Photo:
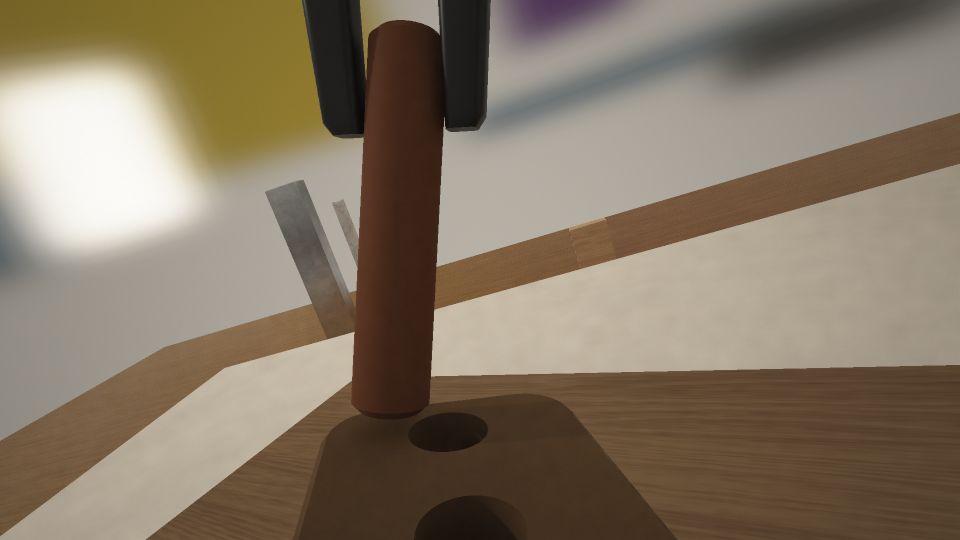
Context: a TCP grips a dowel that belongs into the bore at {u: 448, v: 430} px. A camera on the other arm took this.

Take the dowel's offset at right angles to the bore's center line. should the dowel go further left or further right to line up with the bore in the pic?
further right
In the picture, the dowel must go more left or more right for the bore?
More right
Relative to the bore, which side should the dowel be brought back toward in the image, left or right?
Right
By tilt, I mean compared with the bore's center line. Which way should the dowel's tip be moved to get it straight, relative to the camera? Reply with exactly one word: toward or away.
away
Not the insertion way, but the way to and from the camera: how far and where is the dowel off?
2.4 mm too far from the camera
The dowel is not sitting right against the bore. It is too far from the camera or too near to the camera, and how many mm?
Too far from the camera, by 2.4 mm.
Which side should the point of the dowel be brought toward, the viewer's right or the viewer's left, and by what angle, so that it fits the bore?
The viewer's right, 7°
